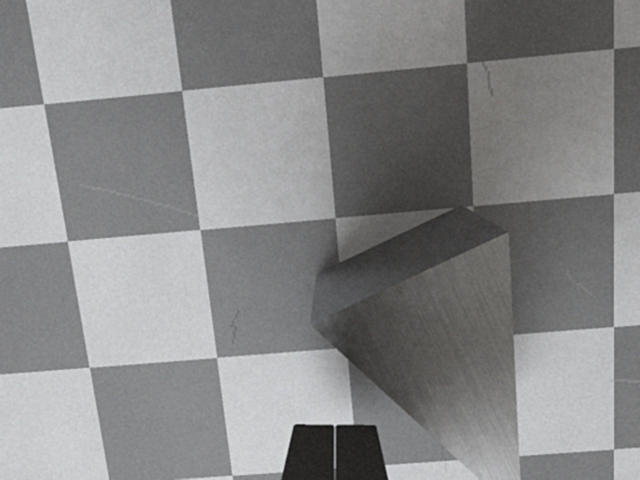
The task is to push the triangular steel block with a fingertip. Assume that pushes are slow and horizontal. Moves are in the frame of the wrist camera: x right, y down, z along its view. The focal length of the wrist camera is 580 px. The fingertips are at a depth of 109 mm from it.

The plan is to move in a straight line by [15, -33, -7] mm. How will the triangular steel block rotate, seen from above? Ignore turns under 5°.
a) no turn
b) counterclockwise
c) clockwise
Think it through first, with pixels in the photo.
The push goes from [334, 474] to [419, 301].
In the photo, it goes mostly up.
The center of mass is at [430, 328]. Projected to the push's height, it's at [438, 344].
The push's line passes left of the center of mass.
Pushing up, left of the center of mass, turns it clockwise.
Answer: c

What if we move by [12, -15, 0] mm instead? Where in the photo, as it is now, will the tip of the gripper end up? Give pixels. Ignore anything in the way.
[397, 394]
